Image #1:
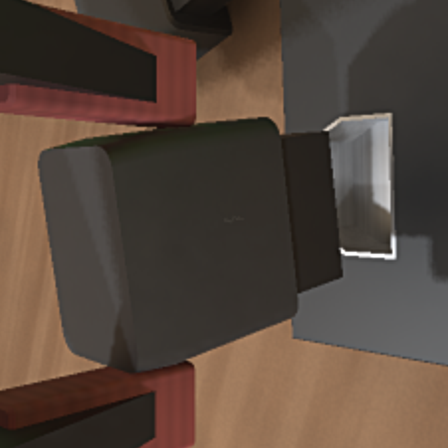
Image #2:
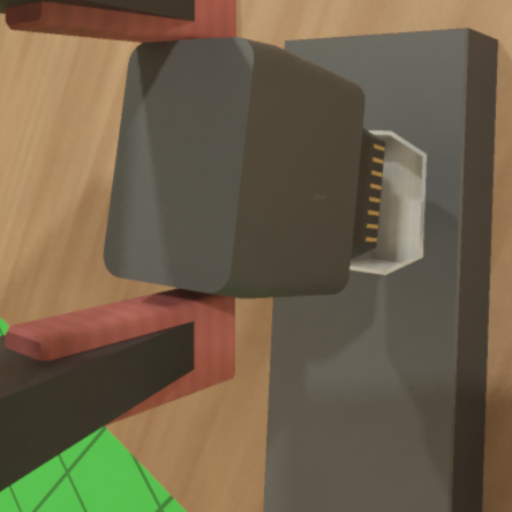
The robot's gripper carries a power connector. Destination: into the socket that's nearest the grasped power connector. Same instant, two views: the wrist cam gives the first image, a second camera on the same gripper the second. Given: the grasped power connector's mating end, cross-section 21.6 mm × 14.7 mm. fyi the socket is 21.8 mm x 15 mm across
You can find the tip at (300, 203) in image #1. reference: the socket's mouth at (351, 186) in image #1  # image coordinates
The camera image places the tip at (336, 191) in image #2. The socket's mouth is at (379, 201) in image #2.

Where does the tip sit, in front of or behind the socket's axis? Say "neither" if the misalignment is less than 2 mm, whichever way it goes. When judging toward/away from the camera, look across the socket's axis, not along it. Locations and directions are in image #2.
neither

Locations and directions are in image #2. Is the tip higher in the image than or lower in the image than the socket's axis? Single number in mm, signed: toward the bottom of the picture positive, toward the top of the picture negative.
-1.8

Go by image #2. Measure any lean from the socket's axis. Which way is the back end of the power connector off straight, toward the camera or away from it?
Toward the camera, by 5.5°.

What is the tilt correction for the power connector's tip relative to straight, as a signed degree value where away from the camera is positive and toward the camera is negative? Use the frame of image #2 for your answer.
-5.5°

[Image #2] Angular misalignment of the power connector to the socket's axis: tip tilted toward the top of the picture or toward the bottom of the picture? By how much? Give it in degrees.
down, 5.4 degrees

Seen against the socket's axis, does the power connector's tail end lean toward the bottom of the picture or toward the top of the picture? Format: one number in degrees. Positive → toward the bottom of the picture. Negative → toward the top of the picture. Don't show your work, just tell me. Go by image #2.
-5.4
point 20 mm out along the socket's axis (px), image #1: (272, 194)
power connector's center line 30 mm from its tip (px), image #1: (138, 244)
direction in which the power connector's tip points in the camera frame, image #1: [0.74, -0.17, 0.64]
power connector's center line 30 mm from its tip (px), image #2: (217, 167)
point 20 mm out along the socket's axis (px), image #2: (309, 204)
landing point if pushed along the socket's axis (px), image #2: (380, 190)
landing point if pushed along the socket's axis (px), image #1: (350, 197)
